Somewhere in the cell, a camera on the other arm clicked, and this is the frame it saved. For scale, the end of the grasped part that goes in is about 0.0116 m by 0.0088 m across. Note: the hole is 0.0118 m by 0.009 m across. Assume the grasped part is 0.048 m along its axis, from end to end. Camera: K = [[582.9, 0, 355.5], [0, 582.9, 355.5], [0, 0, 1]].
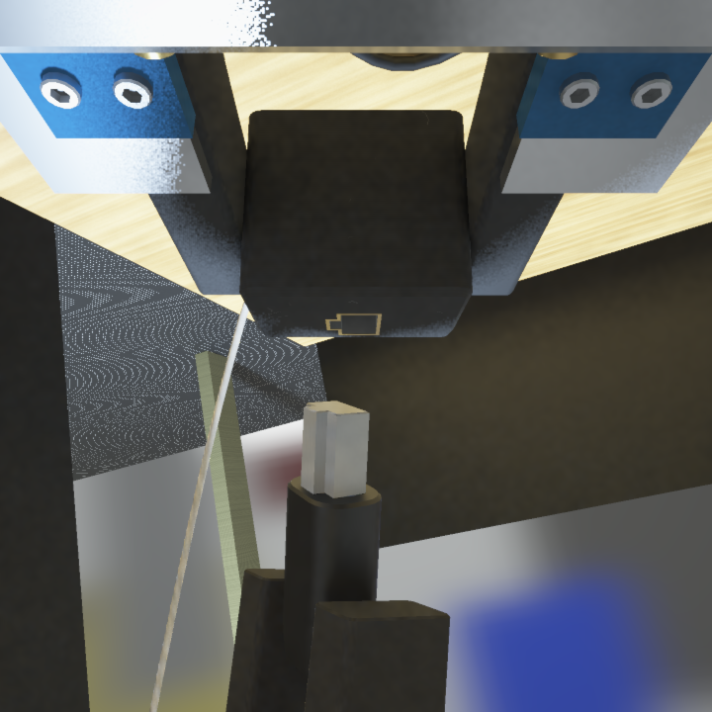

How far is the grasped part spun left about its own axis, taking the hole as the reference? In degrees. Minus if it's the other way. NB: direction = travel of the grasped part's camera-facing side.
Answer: -32
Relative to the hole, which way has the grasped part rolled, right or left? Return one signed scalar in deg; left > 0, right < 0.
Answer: -32
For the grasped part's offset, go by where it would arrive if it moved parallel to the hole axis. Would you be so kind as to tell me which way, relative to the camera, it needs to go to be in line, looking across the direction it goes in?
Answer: Away from the camera
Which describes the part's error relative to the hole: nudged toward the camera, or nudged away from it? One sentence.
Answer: It's nudged toward the camera.
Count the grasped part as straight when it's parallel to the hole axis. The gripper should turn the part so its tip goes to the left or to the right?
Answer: So the tip goes to the left.
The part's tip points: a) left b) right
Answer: b
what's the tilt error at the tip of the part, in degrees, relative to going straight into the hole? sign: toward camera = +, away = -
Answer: +21°
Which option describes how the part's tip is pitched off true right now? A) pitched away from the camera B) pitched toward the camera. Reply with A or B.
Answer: B
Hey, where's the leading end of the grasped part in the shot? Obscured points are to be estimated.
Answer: (337, 407)
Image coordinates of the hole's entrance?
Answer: (359, 324)
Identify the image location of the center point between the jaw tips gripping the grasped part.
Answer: (335, 588)
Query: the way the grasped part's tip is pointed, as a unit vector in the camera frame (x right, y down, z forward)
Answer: [0.05, -0.99, -0.10]
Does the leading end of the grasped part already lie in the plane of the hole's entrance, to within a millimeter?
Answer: no
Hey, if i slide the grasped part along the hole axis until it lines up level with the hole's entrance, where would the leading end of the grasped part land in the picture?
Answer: (337, 321)
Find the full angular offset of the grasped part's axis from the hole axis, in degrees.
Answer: 21
